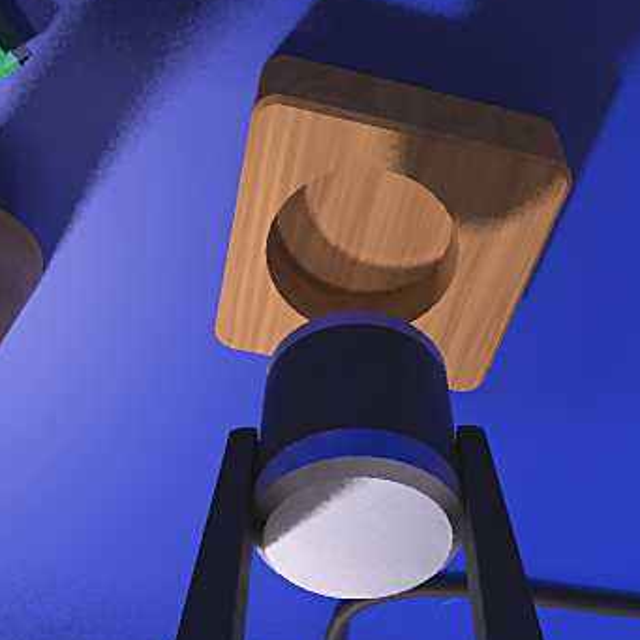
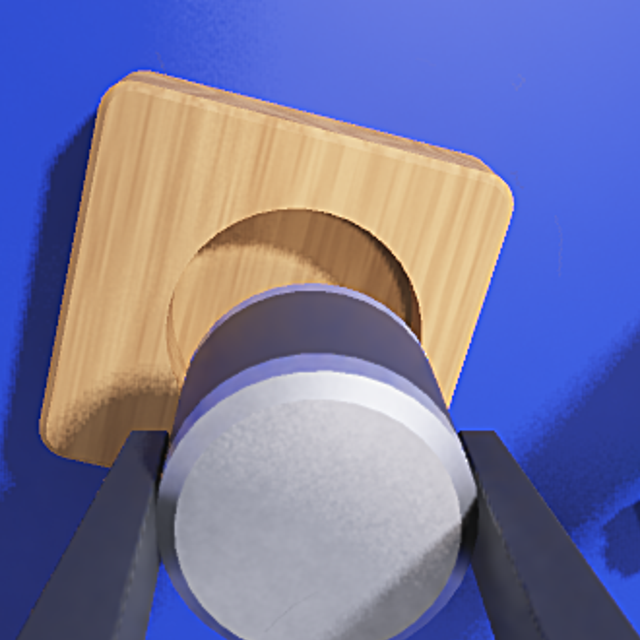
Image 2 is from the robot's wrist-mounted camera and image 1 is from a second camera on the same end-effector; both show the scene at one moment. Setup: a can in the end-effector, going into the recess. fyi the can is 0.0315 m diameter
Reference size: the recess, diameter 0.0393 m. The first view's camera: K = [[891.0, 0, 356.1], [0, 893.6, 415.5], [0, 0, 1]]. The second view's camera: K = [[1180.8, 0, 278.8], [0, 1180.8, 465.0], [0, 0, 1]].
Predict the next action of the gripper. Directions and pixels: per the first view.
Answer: It's lined up and straight, so push it straight in.
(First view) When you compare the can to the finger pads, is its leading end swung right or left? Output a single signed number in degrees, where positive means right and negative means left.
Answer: 0
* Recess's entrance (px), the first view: (362, 257)
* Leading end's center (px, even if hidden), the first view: (356, 376)
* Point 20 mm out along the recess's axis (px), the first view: (362, 315)
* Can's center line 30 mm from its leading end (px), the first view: (357, 505)
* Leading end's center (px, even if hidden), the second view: (308, 402)
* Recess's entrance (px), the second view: (294, 337)
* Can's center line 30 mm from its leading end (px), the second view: (315, 502)
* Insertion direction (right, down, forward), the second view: [-0.01, -0.39, 0.92]
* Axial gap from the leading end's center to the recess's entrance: 35 mm
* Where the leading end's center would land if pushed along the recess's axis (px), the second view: (301, 324)
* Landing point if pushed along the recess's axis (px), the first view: (356, 265)
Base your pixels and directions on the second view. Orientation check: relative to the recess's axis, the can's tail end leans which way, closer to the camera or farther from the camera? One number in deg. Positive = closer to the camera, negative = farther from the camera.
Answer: 0
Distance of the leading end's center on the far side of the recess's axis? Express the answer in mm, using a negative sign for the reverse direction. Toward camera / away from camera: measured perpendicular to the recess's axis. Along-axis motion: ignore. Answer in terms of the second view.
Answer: -2
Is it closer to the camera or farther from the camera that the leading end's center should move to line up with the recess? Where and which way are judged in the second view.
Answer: Farther
